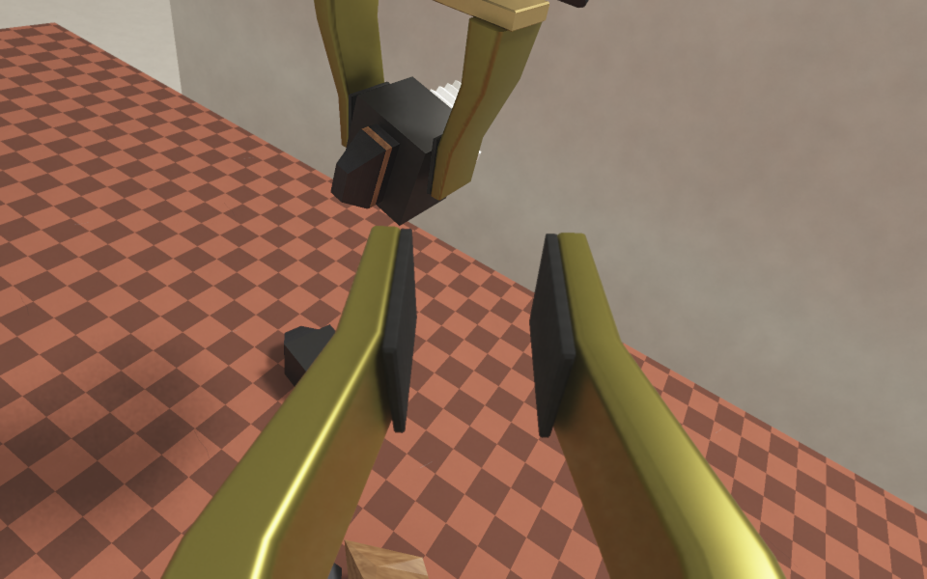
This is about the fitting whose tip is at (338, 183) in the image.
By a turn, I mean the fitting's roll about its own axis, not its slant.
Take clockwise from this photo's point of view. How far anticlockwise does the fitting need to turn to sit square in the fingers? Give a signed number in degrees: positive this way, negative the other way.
13.6

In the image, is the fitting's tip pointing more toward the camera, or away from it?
toward

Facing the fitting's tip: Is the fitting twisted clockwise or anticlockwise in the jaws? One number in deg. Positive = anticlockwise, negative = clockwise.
-13.6

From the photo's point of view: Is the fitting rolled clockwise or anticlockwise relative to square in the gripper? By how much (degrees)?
clockwise, 13.6 degrees
